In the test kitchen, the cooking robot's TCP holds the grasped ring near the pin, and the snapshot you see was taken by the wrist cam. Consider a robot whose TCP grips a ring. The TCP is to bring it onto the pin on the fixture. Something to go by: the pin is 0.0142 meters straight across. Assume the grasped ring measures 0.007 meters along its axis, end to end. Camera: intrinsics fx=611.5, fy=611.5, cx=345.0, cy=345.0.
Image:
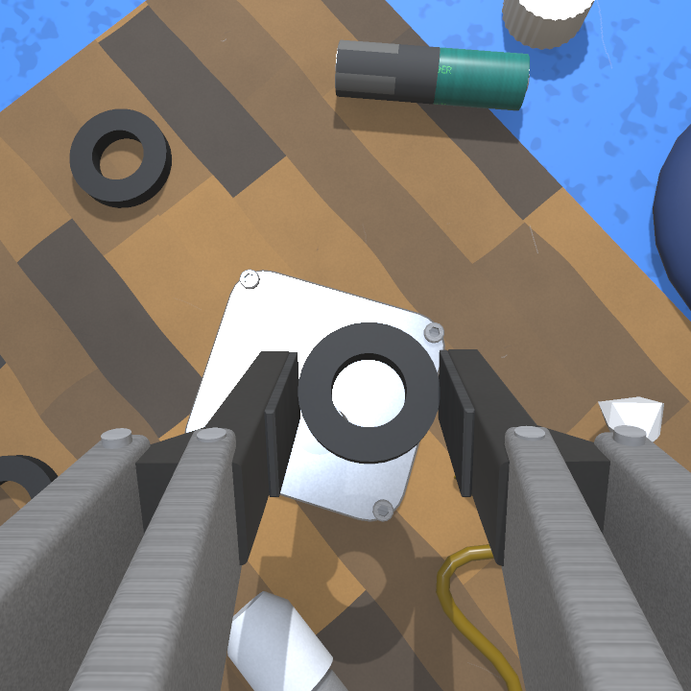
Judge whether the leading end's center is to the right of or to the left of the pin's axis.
right

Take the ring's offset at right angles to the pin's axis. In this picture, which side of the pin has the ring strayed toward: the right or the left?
It has strayed toward the right.

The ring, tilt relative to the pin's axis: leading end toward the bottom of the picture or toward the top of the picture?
down

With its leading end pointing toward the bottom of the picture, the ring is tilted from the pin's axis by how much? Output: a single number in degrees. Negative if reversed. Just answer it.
8

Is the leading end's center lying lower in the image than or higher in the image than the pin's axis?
higher

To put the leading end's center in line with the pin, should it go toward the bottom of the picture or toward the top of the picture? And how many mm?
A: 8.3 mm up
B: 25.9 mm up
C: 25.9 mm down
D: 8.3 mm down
D

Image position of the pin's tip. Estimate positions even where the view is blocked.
[319, 428]

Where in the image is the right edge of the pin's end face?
[345, 428]

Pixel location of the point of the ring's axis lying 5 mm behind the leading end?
[368, 390]

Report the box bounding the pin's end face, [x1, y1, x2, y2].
[293, 402, 345, 454]

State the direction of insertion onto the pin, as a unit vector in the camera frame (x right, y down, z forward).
[0.04, 0.14, 0.99]

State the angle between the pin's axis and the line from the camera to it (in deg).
5 degrees

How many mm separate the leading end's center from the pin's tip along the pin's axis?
Unclear when looking along the axis: roughly 0 to 17 mm. A side view would settle it.

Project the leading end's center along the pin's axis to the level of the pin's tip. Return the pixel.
[368, 397]

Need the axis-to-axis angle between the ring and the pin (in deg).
8 degrees
